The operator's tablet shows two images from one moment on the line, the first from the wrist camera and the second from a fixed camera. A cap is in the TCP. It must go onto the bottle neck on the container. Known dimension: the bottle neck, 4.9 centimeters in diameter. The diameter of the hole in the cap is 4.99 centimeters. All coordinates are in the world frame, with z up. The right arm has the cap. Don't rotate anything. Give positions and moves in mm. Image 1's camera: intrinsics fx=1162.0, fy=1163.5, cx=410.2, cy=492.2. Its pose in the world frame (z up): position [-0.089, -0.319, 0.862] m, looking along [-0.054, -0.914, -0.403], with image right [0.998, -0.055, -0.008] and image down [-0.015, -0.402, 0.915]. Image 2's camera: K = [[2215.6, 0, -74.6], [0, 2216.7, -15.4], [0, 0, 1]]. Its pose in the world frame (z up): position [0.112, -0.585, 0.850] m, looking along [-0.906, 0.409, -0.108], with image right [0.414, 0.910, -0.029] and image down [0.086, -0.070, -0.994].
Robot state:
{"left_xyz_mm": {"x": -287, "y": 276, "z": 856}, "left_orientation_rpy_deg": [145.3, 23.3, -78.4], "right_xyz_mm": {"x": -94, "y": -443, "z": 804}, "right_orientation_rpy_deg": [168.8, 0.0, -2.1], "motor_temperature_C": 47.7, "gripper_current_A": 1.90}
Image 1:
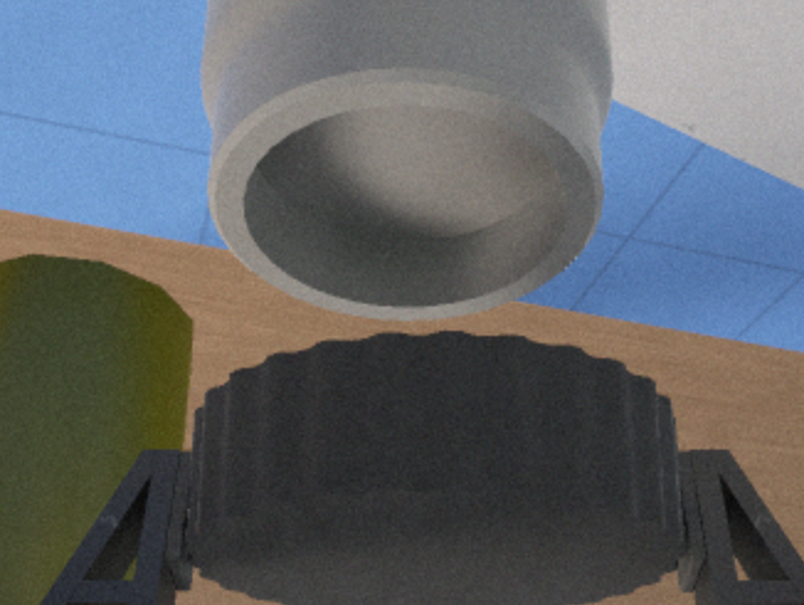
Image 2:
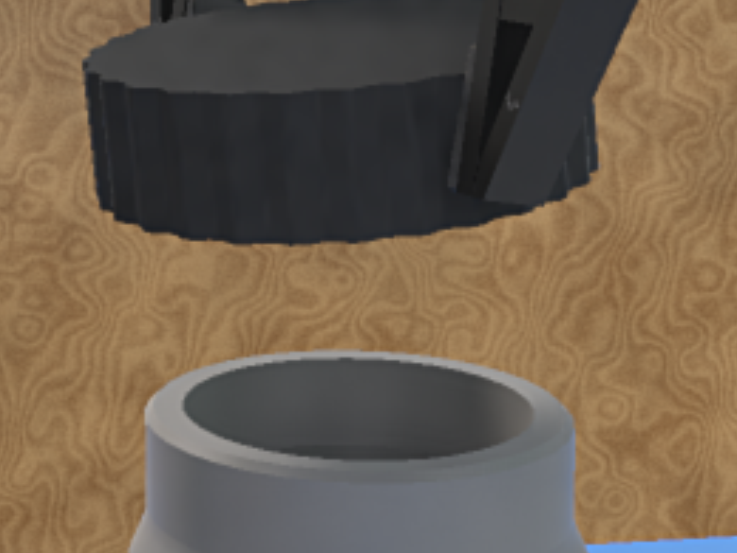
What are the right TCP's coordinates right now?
{"x": -94, "y": -443, "z": 804}
